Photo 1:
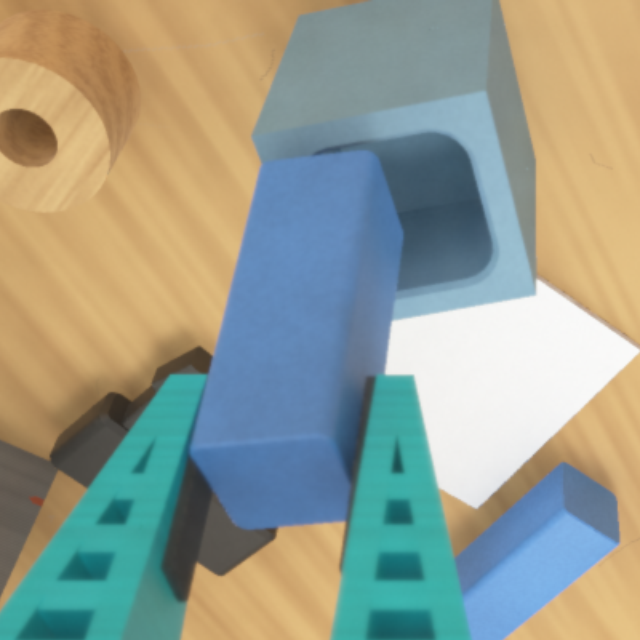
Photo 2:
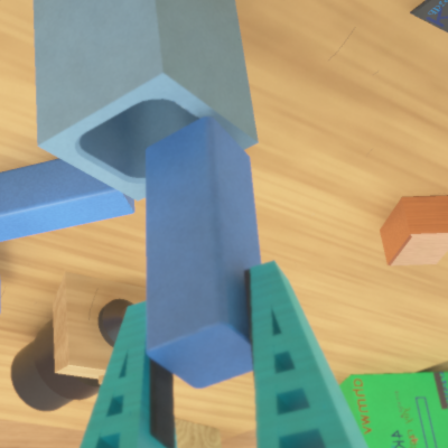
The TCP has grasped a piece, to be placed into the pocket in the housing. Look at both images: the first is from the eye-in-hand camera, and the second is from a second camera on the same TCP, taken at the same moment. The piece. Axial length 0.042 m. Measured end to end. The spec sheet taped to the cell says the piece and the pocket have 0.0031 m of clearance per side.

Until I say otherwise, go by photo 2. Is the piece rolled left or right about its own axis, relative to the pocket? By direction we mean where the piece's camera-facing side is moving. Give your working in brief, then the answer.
Across its tip, its midline runs from (165, 171) to (232, 136)
Matched to the pocket, that would run from (166, 172) to (231, 135)
So it's rolled about 2° right
=> right
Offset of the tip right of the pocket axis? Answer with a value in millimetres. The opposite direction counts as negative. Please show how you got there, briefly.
Tip at (197, 154), pocket at (149, 144)
Gap along the axis ≈ 2.8 mm
Pushed straight in, it lands at (196, 141)
Its miss has a component of 47.3 px right
Scale that way ≈ 5.66 px/mm
Offset = 47.3 / 5.66 = 8.4 mm
=> 8.4
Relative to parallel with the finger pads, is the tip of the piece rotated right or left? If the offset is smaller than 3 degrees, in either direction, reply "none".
none
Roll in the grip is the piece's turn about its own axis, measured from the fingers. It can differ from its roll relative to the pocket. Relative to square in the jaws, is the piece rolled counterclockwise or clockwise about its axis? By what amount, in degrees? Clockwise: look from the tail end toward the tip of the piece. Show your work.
Across its tip, its midline runs from (165, 171) to (232, 136)
Square in the fingers, that would run from (162, 168) to (234, 140)
So it's rolled about 8° counterclockwise
=> counterclockwise, 8 degrees
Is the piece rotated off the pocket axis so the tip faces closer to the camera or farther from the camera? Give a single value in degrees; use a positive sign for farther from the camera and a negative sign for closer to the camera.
12
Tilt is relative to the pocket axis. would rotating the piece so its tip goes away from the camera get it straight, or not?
no
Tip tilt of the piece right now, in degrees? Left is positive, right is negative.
-3°
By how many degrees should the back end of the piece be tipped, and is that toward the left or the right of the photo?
3°, toward the right.
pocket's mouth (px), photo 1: (400, 220)
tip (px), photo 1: (333, 201)
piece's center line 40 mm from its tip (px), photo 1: (284, 470)
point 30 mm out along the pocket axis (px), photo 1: (377, 362)
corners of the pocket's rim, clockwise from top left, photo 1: (293, 160), (461, 128), (500, 275), (346, 303)
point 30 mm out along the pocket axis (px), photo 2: (164, 298)
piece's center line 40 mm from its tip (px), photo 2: (208, 347)
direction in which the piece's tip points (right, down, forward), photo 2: [0.03, -0.79, 0.61]
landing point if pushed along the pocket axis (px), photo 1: (336, 190)
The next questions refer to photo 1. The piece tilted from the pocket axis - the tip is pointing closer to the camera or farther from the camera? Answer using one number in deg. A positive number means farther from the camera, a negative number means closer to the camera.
-12
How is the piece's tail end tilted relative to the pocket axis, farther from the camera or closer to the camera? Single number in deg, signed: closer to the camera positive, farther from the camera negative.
-12
